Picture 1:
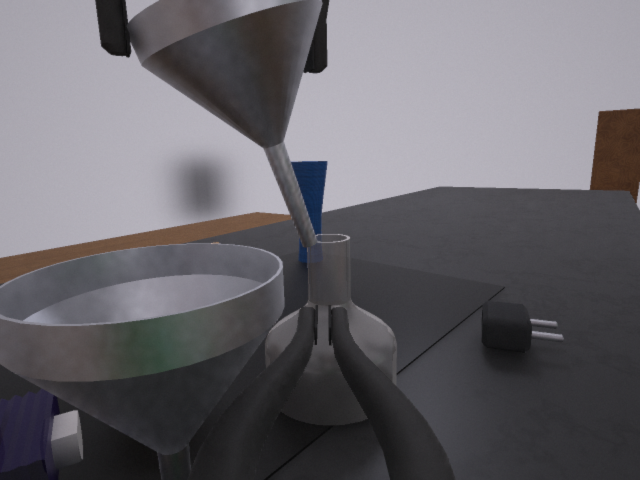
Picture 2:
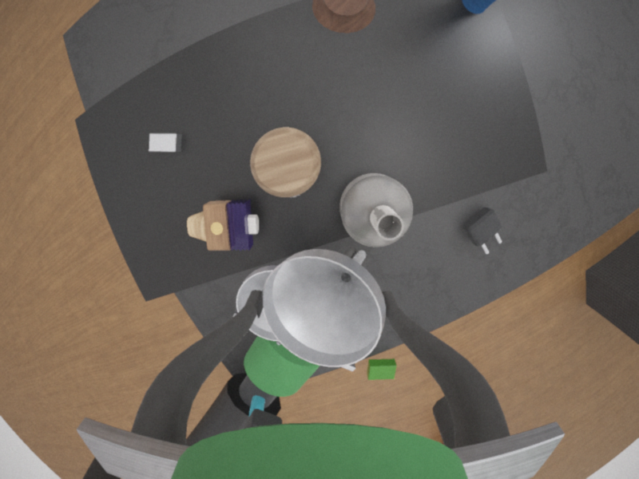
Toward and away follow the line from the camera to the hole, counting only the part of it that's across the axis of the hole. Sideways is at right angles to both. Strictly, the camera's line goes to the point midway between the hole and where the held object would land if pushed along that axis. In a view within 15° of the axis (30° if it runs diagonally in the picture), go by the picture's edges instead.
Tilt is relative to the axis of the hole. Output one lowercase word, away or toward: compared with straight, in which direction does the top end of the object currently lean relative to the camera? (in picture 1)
toward

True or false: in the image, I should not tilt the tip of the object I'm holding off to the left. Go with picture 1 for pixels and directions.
False

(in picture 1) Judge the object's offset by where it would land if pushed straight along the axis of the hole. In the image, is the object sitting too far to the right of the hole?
No

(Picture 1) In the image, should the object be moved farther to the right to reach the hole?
Yes

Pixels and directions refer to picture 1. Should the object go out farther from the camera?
Yes

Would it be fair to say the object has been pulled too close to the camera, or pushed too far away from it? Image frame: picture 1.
pulled
